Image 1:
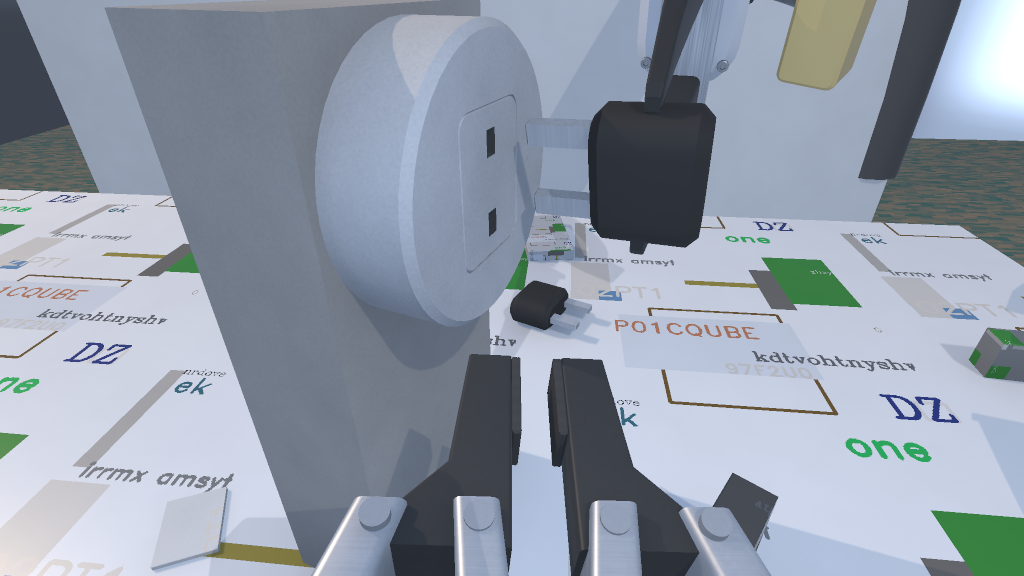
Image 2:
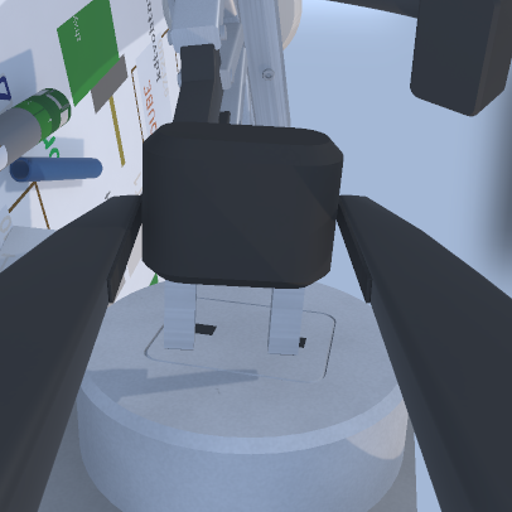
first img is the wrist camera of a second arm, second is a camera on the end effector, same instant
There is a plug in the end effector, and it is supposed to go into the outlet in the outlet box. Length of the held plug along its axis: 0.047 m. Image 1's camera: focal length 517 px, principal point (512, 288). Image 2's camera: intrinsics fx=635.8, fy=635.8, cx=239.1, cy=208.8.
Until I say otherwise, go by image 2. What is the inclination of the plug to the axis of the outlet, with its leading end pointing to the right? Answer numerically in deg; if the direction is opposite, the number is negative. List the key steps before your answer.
Leading end at (230, 348)
30 mm back along its center line: (239, 217)
If it were straight, that would be at (233, 215)
The difference has a component of 6.1 px to the right
At about 5.05 px/mm, that's 6.1 / 5.05 = 1.2 mm
Its tail end leans asin(1.2 / 30) = 2° that way, so its leading end points to the left
=> -2

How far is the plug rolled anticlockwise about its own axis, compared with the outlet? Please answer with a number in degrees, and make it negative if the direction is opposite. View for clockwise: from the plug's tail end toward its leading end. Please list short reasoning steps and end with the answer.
Across its leading end, its midline runs from (164, 344) to (296, 351)
Matched to the outlet, that would run from (168, 336) to (296, 360)
So it's rolled about 13° anticlockwise
=> 13

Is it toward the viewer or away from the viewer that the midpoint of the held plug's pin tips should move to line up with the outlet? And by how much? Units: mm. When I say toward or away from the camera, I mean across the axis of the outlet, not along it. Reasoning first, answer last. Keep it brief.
Image 2: leading end at (230, 348), outlet at (244, 334)
Image 1: leading end at (532, 167), outlet at (491, 183)
Let g be the gap along the axis, d the offset away from image 2's camera, and s the offset to the right in image 2
s ≈ -3.1 mm
In image 2 it looks -2.9 mm out along the axis: 0.87 g + 0.49 d + 0.01 s = -2.9
In image 1 it looks 10.8 mm out along the axis: 0.91 g - 0.35 d - 0.24 s = 10.8
Solving: g = 5.2 mm, d = -15.1 mm
=> Away, 15.1 mm

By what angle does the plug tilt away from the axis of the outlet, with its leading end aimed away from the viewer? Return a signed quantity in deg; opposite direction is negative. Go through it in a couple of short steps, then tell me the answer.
Leading end at (230, 348)
30 mm back along its center line: (239, 217)
If it were straight, that would be at (233, 215)
The difference has a component of 2.1 px toward the viewer
At about 1.62 px/mm, that's 2.1 / 1.62 = 1.3 mm
Its tail end leans asin(1.3 / 30) = 2° that way, so its leading end points away from the viewer
=> 2
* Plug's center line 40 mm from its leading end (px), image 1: (677, 178)
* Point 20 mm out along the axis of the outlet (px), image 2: (246, 257)
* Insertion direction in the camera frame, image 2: [-0.02, 0.95, 0.31]
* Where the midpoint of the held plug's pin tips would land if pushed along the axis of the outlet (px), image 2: (230, 369)
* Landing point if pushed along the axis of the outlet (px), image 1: (515, 165)
